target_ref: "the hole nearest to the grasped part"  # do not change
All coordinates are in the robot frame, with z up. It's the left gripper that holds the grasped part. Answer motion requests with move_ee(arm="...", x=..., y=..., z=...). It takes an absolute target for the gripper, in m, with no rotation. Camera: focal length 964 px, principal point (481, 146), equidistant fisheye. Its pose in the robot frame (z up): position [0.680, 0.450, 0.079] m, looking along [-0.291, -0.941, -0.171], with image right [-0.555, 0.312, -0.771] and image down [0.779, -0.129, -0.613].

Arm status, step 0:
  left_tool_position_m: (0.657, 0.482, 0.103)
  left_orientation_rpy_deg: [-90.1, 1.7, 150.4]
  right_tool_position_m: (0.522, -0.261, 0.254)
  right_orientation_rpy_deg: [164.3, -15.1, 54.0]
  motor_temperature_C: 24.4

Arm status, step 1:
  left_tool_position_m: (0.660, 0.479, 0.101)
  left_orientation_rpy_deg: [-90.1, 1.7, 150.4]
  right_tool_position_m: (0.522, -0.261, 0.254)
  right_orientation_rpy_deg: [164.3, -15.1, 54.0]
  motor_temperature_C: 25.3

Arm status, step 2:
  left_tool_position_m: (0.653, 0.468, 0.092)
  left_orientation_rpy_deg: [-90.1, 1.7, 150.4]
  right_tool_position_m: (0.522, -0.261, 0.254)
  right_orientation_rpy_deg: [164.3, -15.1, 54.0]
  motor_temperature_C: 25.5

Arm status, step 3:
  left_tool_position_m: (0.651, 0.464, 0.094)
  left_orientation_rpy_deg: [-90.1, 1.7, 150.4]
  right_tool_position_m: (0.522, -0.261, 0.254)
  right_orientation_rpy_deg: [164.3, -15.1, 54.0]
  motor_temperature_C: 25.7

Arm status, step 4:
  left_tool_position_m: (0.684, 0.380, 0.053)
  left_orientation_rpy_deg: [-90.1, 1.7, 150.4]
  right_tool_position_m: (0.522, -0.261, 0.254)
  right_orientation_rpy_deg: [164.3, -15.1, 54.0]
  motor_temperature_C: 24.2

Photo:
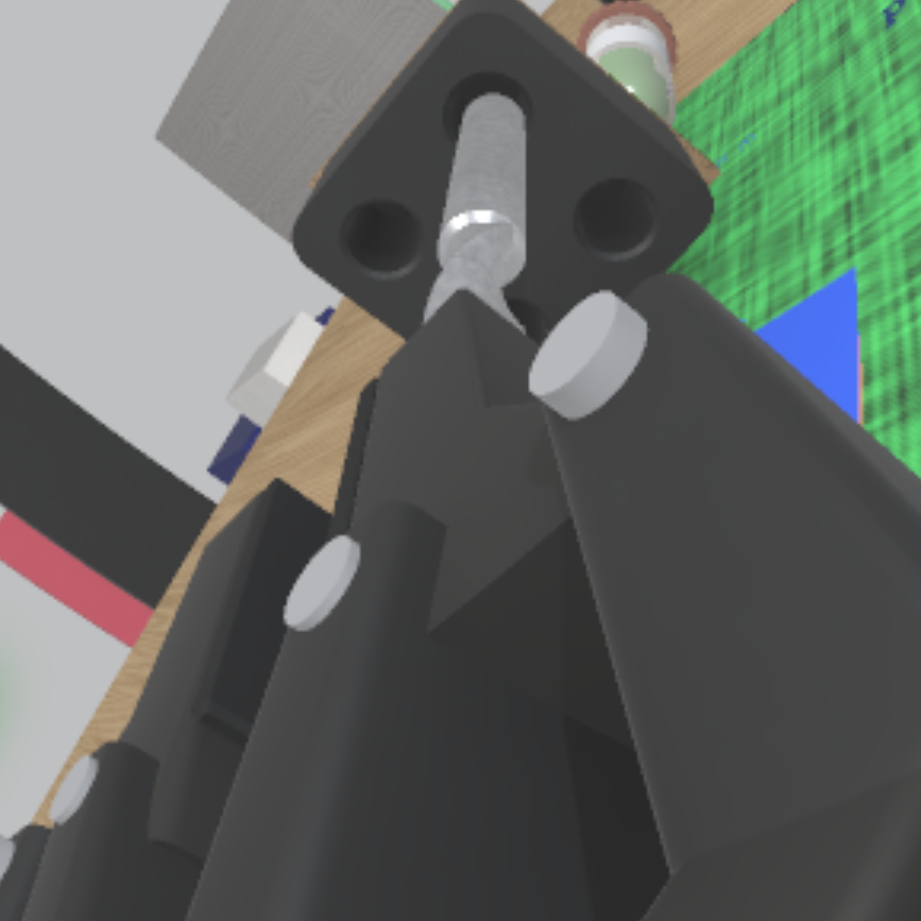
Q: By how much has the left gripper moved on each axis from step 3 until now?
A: (0.033, -0.084, -0.041)

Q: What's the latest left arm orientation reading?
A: [-90.1, 1.7, 150.4]

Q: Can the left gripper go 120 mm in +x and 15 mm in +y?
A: move_ee(arm="left", x=0.804, y=0.395, z=0.053)
